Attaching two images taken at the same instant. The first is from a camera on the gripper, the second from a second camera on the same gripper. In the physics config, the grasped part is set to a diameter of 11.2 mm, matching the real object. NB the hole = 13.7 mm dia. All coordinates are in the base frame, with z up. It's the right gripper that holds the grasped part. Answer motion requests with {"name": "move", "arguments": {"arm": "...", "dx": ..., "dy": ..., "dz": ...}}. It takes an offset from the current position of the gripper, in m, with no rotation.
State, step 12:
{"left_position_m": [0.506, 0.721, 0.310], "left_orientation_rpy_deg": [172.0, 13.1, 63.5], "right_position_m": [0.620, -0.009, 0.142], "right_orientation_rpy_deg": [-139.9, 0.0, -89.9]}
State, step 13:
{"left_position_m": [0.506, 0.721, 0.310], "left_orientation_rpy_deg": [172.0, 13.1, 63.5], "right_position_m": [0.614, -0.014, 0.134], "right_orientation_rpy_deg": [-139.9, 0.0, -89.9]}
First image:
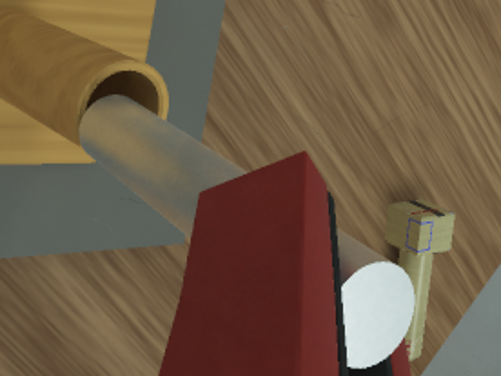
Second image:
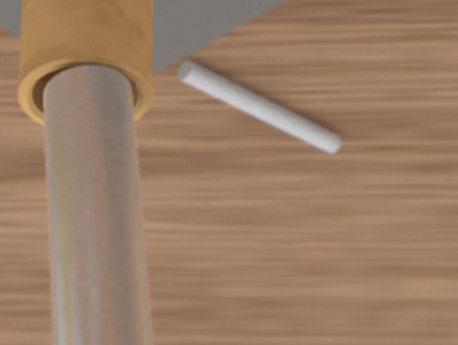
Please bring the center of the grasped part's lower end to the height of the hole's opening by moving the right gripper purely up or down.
{"name": "move", "arguments": {"arm": "right", "dx": 0.000, "dy": 0.000, "dz": -0.002}}

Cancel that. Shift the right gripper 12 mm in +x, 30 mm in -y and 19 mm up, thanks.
{"name": "move", "arguments": {"arm": "right", "dx": 0.012, "dy": -0.030, "dz": 0.019}}

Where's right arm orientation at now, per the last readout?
[-139.9, 0.0, -89.9]

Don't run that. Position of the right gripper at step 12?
[0.620, -0.009, 0.142]
